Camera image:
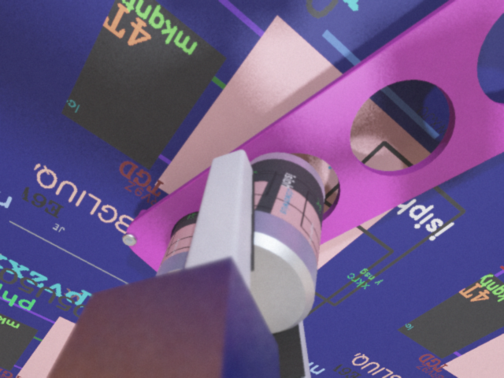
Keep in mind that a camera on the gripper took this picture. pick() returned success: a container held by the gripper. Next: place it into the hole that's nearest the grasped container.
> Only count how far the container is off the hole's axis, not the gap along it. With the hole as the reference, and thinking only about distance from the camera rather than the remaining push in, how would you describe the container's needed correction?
Further from the camera
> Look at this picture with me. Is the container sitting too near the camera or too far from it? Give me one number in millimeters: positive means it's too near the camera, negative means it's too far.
+3.8 mm
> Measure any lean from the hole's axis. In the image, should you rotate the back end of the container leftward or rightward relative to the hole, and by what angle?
Rightward, 10.6°
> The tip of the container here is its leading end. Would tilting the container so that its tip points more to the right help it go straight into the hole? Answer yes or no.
no
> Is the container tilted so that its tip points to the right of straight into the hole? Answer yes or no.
yes
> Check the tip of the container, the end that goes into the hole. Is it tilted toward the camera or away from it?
Away from it
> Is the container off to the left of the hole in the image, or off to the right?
It's off to the left.
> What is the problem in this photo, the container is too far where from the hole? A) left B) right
A
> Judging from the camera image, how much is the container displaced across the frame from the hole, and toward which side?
5.7 mm toward the left
